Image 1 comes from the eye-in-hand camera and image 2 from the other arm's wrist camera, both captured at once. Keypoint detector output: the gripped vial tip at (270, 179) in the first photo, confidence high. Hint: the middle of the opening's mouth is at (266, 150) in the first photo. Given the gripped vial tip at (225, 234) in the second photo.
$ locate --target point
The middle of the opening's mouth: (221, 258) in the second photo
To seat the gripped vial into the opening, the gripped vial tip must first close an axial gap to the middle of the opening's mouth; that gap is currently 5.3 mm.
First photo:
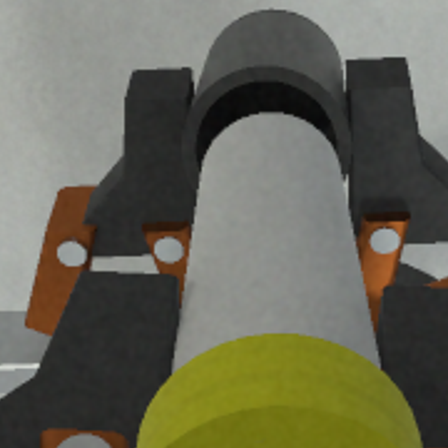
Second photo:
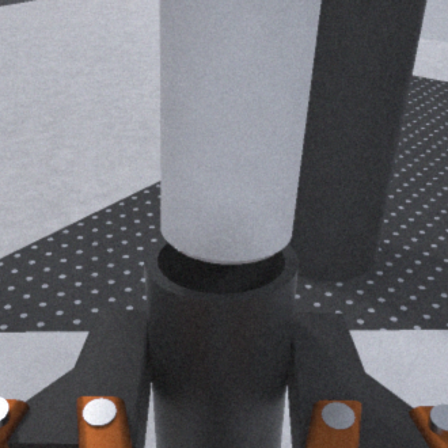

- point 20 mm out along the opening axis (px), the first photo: (261, 200)
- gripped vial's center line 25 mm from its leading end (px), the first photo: (272, 248)
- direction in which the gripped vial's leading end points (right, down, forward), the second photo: [-0.05, 0.81, 0.58]
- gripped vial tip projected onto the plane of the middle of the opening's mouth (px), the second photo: (225, 266)
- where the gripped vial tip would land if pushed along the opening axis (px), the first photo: (271, 166)
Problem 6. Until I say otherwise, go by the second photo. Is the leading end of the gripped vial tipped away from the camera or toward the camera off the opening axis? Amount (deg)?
0°
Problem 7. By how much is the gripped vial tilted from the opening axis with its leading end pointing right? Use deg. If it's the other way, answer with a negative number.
-2
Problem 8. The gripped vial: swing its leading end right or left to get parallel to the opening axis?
right
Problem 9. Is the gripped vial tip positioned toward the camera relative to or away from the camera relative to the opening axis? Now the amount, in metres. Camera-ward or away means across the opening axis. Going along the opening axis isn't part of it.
0.0023 m toward
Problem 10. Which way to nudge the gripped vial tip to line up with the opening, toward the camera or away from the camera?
away
